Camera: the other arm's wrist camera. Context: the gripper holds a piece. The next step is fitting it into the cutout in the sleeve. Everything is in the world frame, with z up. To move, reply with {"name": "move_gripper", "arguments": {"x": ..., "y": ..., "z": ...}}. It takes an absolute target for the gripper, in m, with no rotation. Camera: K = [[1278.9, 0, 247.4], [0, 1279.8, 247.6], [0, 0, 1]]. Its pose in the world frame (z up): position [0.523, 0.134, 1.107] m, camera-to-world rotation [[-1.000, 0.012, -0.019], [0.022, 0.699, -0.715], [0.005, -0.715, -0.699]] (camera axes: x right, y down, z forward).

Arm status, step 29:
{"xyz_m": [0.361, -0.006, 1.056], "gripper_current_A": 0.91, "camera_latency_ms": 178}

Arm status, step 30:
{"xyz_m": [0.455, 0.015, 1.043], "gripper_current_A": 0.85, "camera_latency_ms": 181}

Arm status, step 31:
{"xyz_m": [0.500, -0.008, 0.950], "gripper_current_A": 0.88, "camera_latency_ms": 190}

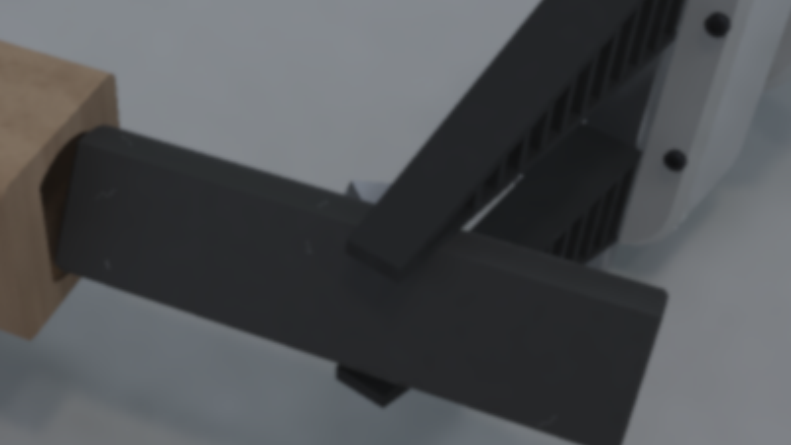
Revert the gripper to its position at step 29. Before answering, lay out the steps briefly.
Now at [0.500, -0.008, 0.950]
Move by [-0.139, 0.002, 0.106]
x: 0.500 - 0.139 = 0.361
y: -0.008 + 0.002 = -0.006
z: 0.950 + 0.106 = 1.056
So: {"name": "move_gripper", "arguments": {"x": 0.361, "y": -0.006, "z": 1.056}}

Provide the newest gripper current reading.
0.88 A
